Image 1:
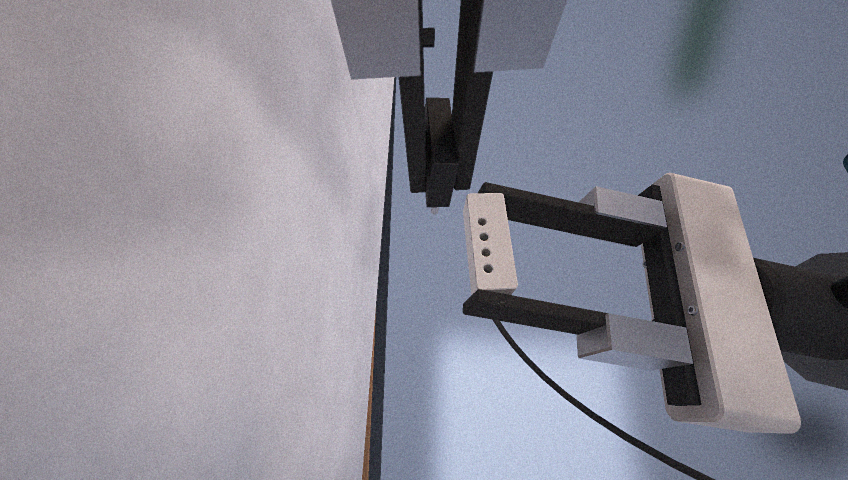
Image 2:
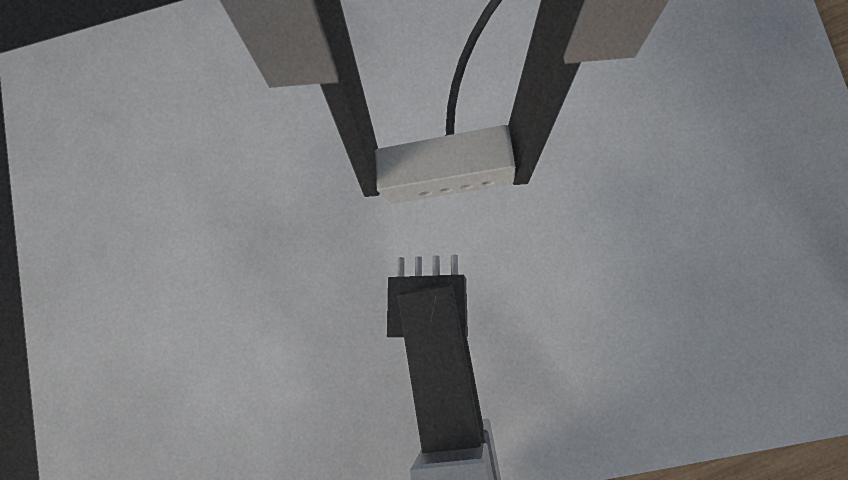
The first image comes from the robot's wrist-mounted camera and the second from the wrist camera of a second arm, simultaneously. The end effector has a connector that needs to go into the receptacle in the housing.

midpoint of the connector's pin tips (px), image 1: (432, 188)
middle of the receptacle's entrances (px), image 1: (484, 244)
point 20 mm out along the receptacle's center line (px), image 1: (492, 224)
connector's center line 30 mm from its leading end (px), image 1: (440, 137)
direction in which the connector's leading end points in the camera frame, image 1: [-0.08, 0.50, 0.86]
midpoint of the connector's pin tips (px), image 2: (427, 256)
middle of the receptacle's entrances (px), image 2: (456, 188)
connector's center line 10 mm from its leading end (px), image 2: (427, 279)
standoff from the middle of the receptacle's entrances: 21 mm
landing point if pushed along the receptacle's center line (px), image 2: (422, 212)
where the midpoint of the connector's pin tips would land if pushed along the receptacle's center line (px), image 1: (430, 211)
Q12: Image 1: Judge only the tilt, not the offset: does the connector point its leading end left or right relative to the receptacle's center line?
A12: left
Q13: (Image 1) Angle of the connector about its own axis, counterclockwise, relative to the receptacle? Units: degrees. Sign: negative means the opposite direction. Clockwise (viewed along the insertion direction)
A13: 1
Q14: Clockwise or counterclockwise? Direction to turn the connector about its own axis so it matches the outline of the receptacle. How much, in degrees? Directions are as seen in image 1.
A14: clockwise, 1 degree
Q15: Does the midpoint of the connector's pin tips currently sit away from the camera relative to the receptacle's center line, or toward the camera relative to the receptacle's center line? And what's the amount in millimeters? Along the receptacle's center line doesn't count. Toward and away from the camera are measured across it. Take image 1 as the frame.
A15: away, 11 mm
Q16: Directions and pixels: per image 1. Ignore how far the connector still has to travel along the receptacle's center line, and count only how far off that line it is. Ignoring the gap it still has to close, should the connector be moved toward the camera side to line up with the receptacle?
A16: Yes
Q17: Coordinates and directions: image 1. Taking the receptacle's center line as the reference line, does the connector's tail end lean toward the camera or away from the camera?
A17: away
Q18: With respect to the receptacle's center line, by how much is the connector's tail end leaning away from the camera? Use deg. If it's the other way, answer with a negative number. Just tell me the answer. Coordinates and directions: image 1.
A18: 6
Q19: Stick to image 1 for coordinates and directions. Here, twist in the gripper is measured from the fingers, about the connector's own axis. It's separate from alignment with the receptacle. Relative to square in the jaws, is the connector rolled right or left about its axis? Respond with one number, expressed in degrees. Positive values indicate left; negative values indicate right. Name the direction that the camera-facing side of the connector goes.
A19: 0
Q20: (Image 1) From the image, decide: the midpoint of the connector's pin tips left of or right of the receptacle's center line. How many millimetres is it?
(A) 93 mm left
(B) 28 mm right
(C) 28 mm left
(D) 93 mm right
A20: C
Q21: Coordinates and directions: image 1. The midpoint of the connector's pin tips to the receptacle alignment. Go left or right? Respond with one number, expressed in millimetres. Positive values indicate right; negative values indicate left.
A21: 28
